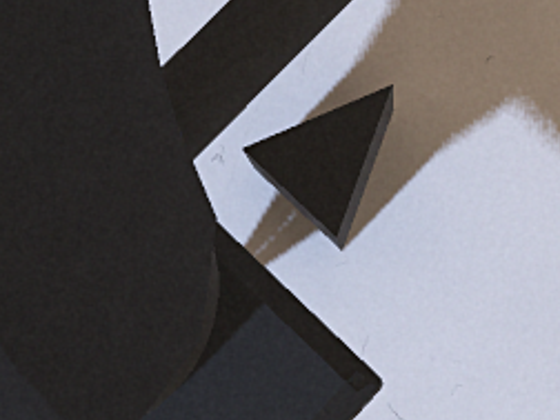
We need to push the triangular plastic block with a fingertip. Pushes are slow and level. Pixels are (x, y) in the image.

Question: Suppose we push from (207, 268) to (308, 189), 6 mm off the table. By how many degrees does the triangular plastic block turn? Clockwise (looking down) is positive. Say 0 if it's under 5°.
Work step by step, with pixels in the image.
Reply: In the image, it goes mostly right.
The center of mass is at (327, 166). Projected to the push's height, it's at (329, 172).
The push's line passes through the center of mass.
Pushing right, through the center of mass, slides it with almost no turn.
Answer: 0
